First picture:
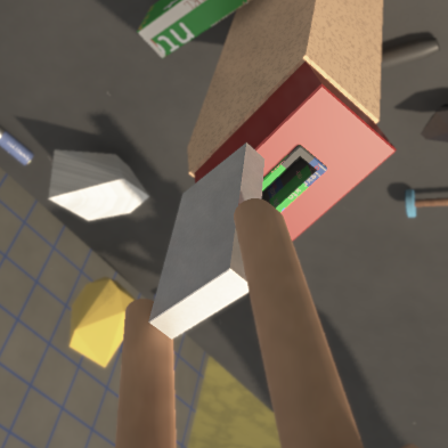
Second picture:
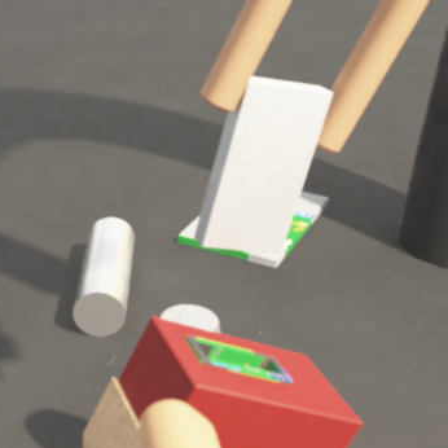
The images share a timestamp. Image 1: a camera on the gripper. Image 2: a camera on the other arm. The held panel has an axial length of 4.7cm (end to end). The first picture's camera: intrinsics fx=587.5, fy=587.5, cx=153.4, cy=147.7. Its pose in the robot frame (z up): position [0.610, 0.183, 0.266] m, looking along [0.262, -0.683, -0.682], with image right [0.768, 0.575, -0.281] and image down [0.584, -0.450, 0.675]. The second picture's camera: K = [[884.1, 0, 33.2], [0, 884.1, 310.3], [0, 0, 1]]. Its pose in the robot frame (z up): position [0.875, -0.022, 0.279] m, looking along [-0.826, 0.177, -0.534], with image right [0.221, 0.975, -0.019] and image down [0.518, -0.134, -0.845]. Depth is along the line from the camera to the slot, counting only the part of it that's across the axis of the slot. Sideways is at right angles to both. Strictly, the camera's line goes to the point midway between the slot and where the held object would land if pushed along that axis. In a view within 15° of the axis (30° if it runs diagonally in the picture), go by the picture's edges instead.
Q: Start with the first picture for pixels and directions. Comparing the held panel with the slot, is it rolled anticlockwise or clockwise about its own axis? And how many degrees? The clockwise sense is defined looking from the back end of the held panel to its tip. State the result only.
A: Clockwise, 1 deg
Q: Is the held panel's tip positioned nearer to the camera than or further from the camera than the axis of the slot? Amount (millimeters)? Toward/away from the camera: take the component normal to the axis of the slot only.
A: Nearer, 21.6 mm
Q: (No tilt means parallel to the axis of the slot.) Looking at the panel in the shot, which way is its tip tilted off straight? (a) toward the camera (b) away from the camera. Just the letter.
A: a
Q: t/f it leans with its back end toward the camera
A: false
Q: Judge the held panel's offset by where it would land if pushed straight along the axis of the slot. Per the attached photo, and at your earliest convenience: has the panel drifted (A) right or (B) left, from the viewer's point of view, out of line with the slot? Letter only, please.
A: B
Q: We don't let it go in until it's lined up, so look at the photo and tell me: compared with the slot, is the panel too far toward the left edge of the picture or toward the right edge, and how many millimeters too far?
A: Toward the left edge, 14.6 mm
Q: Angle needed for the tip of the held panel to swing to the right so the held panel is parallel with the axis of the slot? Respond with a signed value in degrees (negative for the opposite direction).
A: -12
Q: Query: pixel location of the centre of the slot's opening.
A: (278,190)
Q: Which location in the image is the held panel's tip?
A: (222,176)
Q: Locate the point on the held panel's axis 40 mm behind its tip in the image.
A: (203,283)
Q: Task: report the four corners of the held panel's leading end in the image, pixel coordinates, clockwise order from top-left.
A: (182,193), (246,142), (264,158), (200,207)
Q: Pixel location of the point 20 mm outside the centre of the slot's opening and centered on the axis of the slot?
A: (290,226)
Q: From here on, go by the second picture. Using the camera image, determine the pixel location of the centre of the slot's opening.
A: (239,358)
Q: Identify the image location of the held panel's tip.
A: (237,246)
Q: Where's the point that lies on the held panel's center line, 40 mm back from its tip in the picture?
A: (278,108)
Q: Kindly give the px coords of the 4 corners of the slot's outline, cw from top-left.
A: (195,340), (271,359), (283,375), (206,356)
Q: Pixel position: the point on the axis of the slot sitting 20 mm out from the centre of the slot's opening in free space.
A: (276,296)
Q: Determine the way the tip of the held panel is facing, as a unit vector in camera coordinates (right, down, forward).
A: [-0.17, 0.88, 0.43]
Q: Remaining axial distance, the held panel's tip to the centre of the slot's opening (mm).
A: 21.5 mm
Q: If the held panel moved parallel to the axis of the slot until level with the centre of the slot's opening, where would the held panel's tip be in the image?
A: (202,308)
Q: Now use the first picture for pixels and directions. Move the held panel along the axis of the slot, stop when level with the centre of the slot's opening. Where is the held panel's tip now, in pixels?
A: (216,142)
